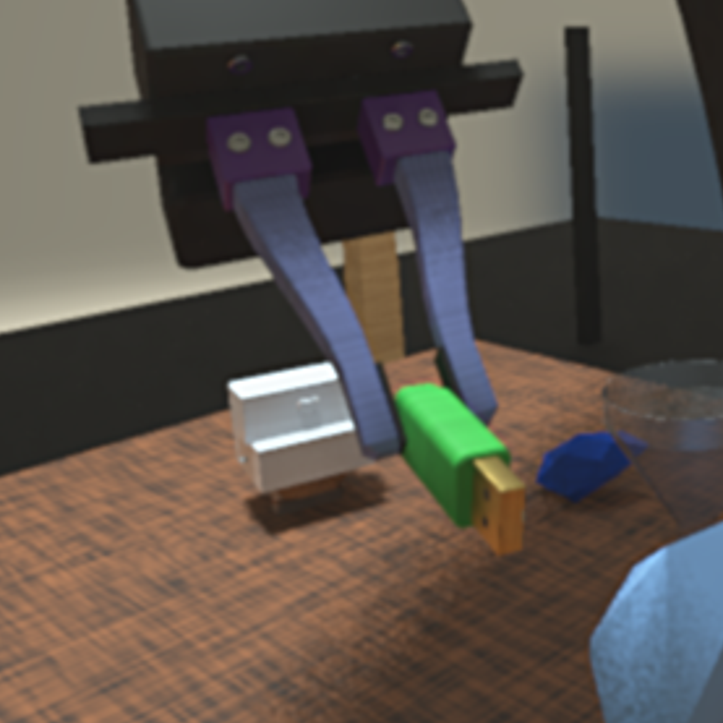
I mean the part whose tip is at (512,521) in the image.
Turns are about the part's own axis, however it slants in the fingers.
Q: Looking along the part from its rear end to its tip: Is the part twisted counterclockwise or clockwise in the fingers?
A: counterclockwise
